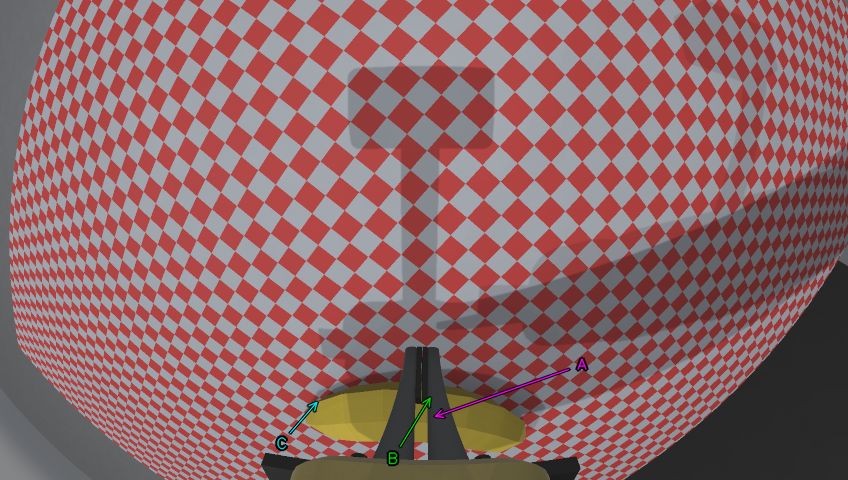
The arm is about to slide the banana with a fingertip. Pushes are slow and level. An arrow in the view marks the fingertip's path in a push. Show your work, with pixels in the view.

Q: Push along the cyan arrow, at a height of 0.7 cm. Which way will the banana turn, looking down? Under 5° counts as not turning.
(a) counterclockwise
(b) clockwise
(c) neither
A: Center of mass: (421, 418)
Path: (290, 432) to (316, 402)
Looking along the push, its line passes 5.2 cm left of the center of mass.
Pushing on the left turns it clockwise.
Answer: b
